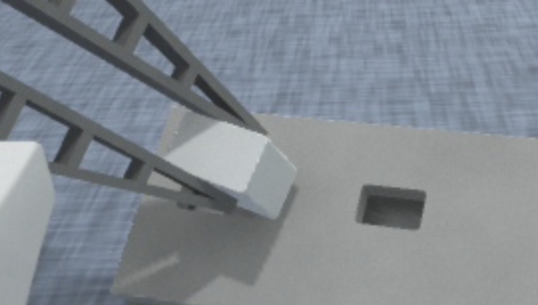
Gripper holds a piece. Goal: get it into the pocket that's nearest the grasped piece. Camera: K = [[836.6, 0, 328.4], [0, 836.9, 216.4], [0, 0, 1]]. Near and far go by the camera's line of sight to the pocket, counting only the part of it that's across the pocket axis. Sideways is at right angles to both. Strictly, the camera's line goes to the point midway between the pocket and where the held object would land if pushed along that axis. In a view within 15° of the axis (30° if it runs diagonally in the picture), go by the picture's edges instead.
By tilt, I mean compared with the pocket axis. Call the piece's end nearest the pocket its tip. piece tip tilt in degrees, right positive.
5
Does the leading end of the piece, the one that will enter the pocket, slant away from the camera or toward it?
away
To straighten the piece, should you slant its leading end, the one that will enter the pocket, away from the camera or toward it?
toward
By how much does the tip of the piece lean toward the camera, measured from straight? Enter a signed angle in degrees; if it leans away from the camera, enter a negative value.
-5°
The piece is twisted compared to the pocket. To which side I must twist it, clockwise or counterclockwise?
Counterclockwise
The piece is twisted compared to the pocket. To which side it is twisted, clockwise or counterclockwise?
Clockwise
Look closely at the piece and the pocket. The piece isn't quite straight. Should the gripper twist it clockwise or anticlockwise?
anticlockwise
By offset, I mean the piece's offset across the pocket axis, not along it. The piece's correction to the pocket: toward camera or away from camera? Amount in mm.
Away from camera, 7.5 mm.
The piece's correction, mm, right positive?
-7.2 mm
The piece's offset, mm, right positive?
7.2 mm
